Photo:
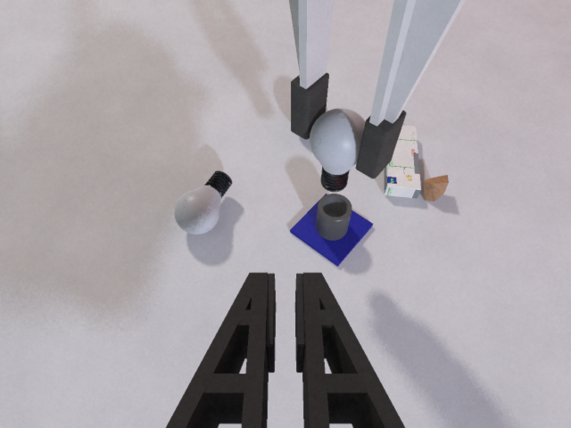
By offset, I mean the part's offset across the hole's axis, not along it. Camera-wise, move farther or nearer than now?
Farther

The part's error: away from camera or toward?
Toward the camera.

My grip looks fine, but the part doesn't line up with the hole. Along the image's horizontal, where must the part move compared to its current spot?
To the right of it.

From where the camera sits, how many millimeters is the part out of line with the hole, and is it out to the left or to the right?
2.7 mm, to the left

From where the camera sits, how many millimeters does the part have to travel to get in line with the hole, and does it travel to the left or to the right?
2.7 mm, to the right
